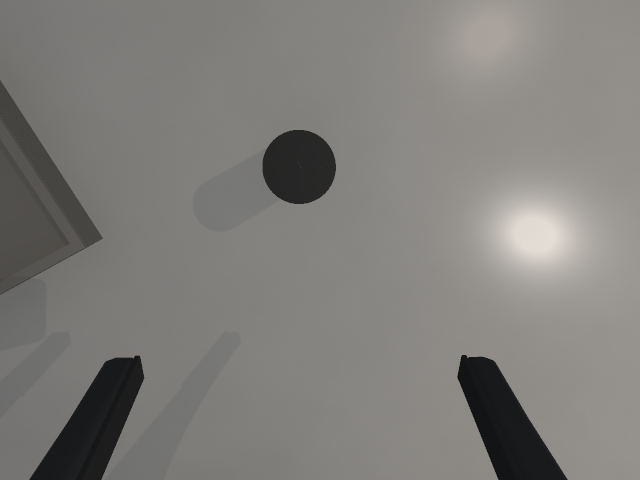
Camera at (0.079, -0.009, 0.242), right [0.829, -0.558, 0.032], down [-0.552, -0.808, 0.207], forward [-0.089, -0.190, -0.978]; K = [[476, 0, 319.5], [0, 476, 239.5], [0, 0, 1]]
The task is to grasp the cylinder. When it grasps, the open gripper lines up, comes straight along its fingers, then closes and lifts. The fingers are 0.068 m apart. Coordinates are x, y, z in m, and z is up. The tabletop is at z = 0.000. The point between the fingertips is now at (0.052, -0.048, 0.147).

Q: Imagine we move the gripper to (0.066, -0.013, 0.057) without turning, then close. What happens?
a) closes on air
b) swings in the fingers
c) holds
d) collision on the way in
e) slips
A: c

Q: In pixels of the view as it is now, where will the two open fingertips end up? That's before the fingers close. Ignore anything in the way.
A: (192, 167) and (370, 169)

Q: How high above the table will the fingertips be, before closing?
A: 0.057 m

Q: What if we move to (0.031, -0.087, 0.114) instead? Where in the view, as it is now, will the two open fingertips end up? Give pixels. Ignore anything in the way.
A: (205, 451) and (429, 449)

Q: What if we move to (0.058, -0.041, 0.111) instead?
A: (187, 276) and (425, 277)
